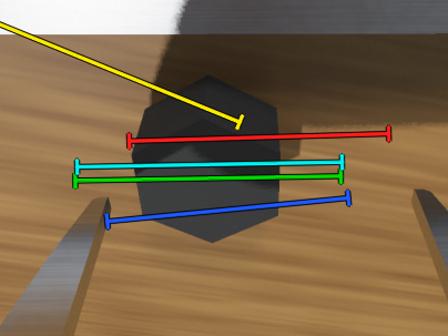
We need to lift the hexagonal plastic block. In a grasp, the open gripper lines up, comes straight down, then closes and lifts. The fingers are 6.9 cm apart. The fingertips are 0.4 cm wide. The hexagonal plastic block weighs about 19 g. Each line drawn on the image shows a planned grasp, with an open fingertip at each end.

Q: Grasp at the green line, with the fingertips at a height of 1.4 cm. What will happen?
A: It's held firmly, and lifts cleanly.
